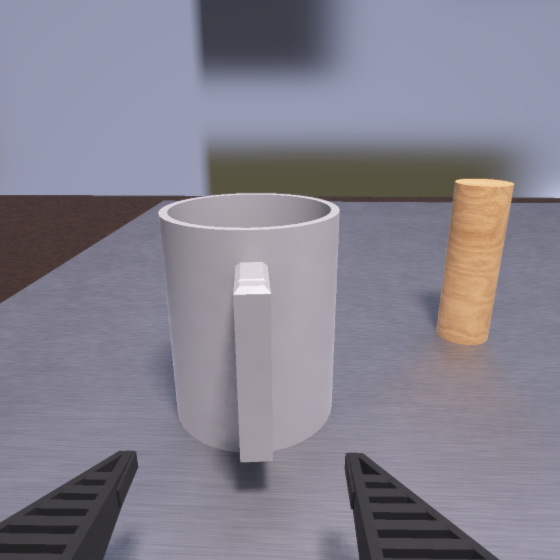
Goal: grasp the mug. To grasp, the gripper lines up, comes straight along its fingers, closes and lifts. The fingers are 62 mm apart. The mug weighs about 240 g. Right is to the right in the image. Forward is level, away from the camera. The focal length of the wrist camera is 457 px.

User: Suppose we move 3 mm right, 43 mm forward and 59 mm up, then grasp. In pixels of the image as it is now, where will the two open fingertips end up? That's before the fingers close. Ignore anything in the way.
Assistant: (163, 231) and (344, 231)

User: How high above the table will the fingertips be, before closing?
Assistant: 102 mm

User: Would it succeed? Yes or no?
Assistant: No

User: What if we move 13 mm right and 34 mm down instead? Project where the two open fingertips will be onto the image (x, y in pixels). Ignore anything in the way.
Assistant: (190, 541) and (381, 543)

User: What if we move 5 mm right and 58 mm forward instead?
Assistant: (190, 359) and (339, 360)

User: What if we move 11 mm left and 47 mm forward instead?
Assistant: (145, 373) and (301, 374)

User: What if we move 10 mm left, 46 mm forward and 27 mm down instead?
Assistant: (152, 431) and (302, 432)

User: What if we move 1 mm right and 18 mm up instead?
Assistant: (134, 407) and (352, 408)
